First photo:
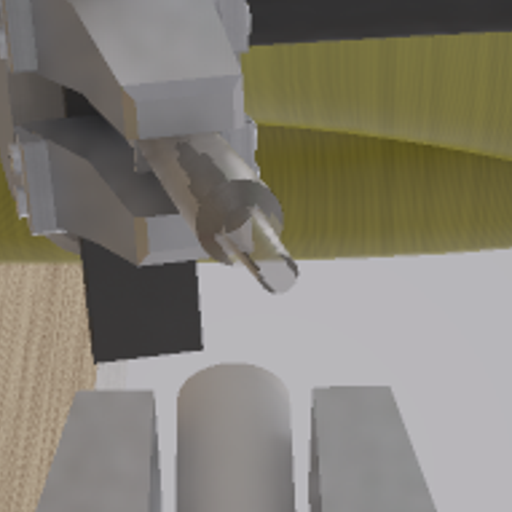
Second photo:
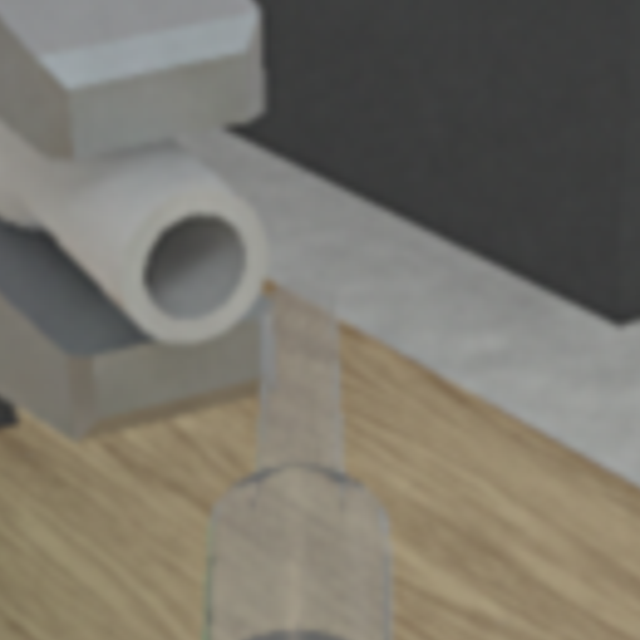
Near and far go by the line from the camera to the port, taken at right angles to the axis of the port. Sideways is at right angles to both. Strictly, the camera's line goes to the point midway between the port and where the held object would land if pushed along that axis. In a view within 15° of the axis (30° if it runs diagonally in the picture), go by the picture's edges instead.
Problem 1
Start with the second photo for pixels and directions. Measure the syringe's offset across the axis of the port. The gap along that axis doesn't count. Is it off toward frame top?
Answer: Yes

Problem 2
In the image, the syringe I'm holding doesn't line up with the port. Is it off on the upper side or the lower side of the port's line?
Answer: upper

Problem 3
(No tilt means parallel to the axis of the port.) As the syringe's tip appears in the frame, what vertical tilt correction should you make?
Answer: Tip tilted down

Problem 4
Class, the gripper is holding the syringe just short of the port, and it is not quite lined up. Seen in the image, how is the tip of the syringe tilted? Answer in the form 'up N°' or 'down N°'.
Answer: up 27°

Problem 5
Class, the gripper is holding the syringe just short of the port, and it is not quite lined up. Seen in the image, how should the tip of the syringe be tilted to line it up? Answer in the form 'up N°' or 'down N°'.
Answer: down 27°

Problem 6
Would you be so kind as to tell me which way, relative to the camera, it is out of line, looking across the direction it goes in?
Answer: Toward the camera

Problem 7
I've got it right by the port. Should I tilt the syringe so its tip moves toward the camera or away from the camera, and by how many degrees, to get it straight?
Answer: Tip toward the camera, 8°

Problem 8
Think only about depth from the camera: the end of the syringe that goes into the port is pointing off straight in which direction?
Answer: Away from the camera
